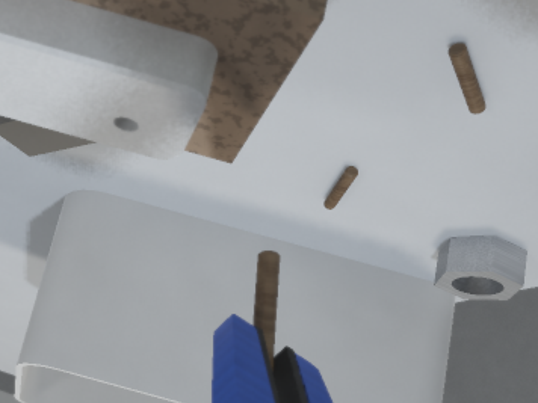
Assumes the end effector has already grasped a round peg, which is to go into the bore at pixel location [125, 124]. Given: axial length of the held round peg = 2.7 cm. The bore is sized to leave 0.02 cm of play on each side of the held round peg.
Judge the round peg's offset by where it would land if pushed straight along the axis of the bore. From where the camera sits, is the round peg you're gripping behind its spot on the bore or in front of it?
Behind
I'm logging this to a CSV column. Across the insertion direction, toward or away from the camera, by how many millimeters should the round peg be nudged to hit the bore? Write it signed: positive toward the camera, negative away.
16
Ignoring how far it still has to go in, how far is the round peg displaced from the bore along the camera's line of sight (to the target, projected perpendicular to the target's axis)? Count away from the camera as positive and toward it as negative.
+16 mm
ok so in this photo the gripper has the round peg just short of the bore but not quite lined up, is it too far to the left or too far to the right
too far to the right
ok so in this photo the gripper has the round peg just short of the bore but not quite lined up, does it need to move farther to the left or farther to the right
farther to the left
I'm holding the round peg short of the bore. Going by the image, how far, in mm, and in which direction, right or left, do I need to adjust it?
31 mm, left
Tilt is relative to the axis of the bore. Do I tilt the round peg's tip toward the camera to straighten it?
No.
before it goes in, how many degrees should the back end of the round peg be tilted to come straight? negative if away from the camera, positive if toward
+4°
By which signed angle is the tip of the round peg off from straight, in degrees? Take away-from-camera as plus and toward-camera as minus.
-4°
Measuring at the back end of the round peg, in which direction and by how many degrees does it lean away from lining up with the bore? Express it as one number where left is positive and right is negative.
-8°
